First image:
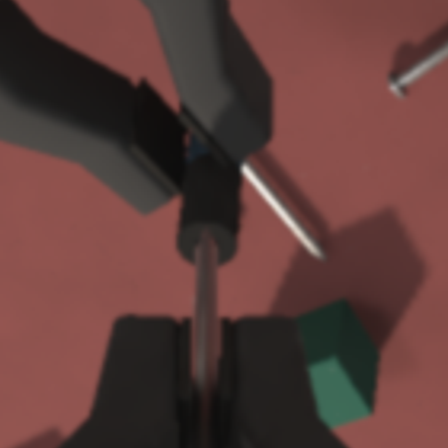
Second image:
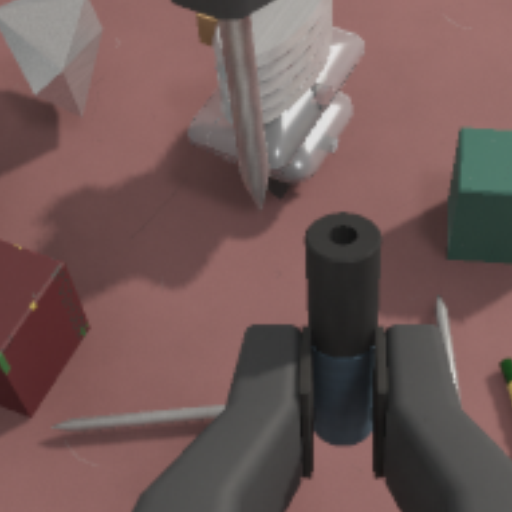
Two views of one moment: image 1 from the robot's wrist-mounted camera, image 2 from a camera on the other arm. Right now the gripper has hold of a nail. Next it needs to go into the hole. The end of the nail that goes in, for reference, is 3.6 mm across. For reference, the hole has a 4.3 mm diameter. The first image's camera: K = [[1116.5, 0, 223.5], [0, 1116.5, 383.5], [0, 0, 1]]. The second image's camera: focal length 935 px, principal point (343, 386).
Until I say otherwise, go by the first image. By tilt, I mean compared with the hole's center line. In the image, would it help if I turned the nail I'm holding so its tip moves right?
Yes

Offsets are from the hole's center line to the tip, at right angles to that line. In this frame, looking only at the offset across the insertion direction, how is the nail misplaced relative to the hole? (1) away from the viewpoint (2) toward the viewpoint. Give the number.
2

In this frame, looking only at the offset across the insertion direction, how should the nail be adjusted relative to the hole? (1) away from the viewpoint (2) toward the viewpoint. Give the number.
1
